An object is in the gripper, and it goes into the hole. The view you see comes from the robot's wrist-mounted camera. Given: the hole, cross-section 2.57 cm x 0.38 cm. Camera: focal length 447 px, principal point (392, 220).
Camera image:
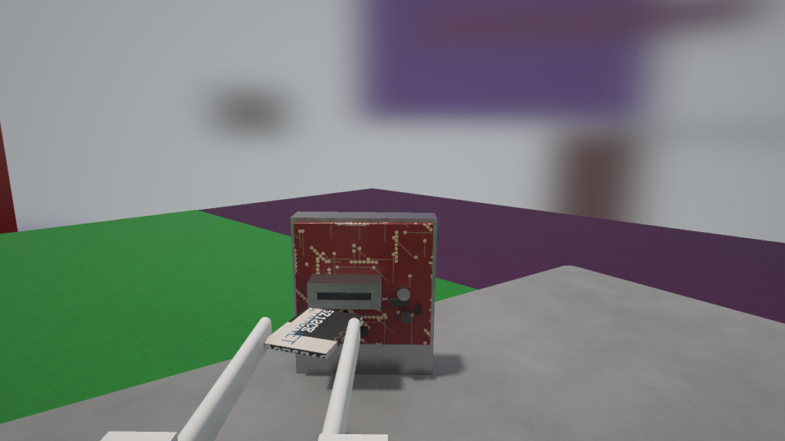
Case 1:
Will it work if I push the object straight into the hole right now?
Not yet. Swing the object's rear end 16 deg to the right and 5 deg toward the viewer, pivoting on its leading end. Move the object 1.9 mm to the right and 6.0 mm away from the viewer. Then slide it straight in.
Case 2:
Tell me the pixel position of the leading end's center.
(334, 313)
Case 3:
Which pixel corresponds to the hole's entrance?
(343, 296)
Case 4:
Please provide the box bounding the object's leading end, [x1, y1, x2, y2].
[306, 307, 362, 319]
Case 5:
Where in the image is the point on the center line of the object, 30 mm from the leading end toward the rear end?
(296, 347)
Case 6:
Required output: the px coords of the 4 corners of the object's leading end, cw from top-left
(306, 307), (362, 314), (362, 319), (306, 311)
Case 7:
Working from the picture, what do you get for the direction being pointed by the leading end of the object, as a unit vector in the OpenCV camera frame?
[0.30, -0.19, 0.94]
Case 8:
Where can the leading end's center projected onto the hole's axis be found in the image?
(334, 328)
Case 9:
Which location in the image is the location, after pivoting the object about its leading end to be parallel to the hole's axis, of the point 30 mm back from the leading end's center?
(321, 349)
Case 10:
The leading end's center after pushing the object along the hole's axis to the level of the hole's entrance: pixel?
(343, 283)
